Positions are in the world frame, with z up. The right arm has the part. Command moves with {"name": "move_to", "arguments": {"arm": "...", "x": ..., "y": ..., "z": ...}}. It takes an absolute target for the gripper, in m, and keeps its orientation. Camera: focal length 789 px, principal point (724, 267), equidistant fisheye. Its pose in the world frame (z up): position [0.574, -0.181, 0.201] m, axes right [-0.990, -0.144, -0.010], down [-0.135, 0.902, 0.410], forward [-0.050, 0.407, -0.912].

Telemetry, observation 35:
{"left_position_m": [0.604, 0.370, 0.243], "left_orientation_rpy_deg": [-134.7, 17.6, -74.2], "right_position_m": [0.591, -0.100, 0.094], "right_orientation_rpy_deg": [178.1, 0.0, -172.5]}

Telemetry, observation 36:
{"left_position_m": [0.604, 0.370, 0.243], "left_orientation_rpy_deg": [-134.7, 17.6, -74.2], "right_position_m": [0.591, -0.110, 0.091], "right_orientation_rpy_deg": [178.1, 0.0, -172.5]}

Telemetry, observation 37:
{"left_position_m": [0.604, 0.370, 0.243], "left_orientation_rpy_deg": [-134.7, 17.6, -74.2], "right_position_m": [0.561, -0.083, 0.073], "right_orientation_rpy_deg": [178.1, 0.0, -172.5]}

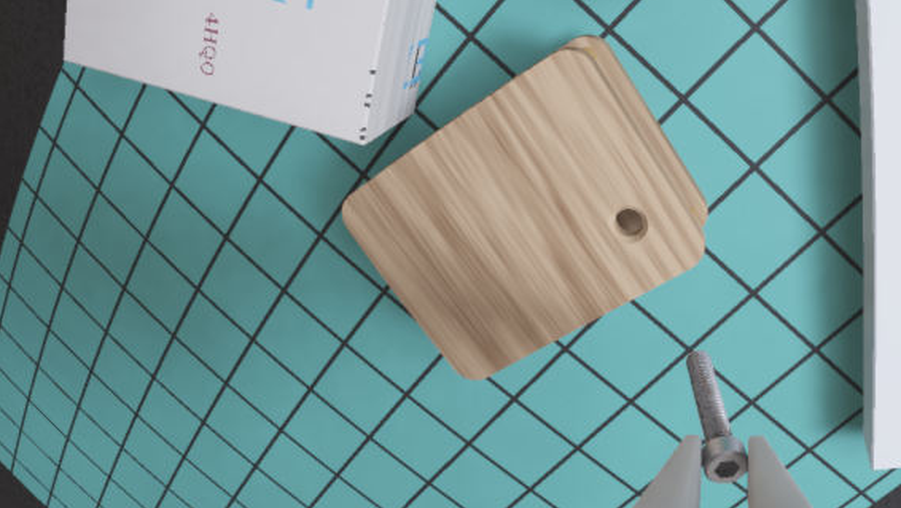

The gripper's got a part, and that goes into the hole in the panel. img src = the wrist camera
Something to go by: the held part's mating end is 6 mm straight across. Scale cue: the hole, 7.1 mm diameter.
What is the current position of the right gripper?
[0.561, -0.083, 0.073]
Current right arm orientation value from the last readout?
[178.1, 0.0, -172.5]
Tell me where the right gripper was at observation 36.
[0.591, -0.110, 0.091]
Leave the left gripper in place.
{"name": "move_to", "arguments": {"arm": "left", "x": 0.604, "y": 0.370, "z": 0.243}}
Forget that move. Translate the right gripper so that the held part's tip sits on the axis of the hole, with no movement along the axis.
{"name": "move_to", "arguments": {"arm": "right", "x": 0.582, "y": -0.109, "z": 0.073}}
